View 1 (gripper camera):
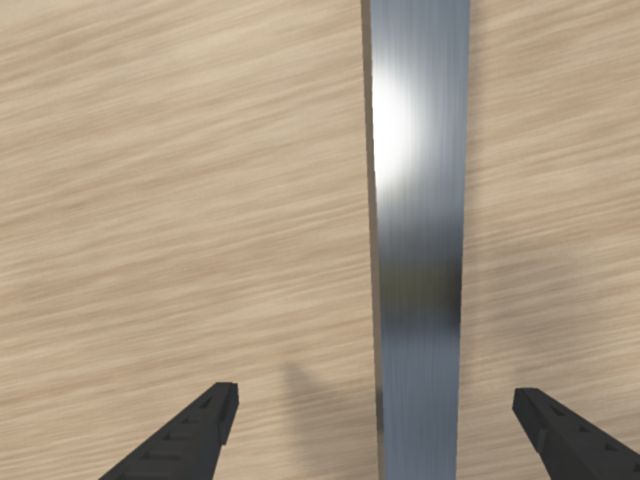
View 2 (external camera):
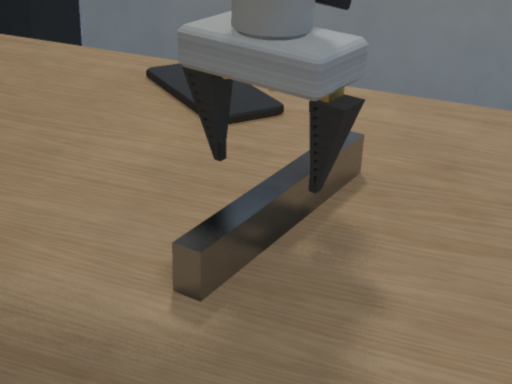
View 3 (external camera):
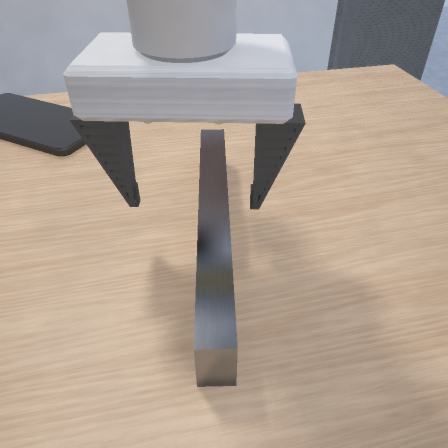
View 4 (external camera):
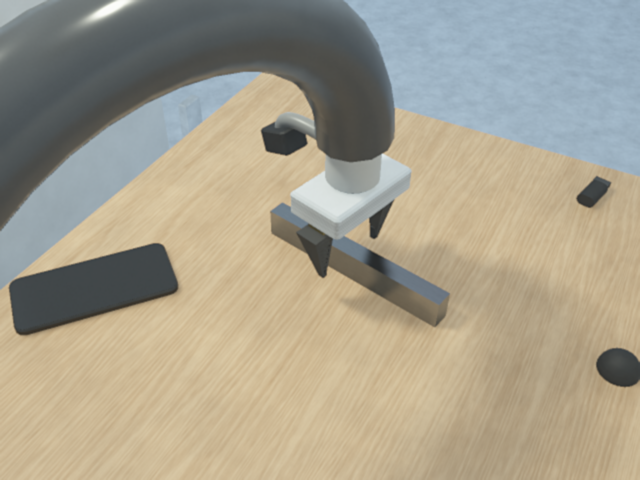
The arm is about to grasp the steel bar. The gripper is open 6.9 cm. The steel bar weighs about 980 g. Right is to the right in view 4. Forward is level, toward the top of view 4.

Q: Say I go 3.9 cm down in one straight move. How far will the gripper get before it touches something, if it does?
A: About 3.3 cm
